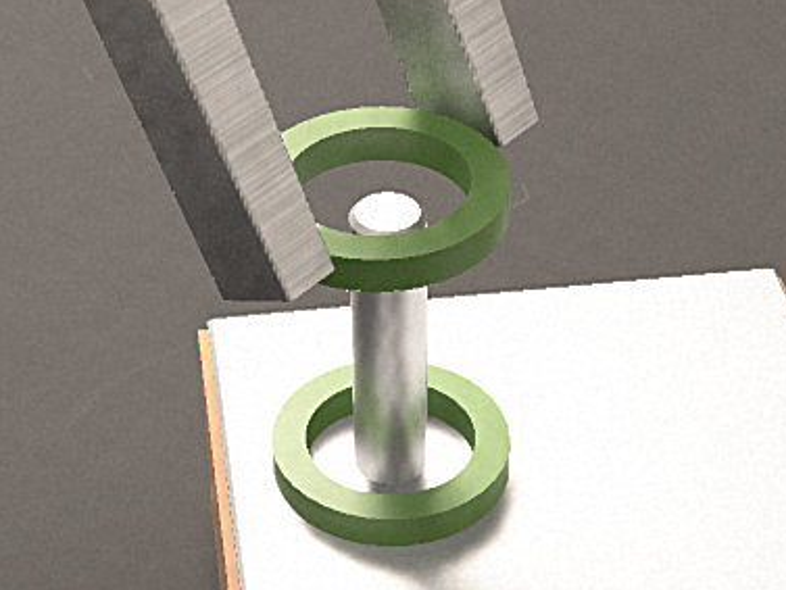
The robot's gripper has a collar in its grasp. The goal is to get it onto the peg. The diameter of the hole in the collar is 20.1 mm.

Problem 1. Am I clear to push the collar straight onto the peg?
Yes. It's lined up and straight, so push it straight on.
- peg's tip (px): [387, 211]
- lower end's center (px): [378, 213]
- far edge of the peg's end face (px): [387, 193]
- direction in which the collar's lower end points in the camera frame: [0.08, 0.81, 0.59]
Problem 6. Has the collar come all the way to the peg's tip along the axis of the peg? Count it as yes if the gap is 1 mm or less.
yes
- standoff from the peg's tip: 0.3 mm
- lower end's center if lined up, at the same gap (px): [387, 209]
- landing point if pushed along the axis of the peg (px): [378, 215]
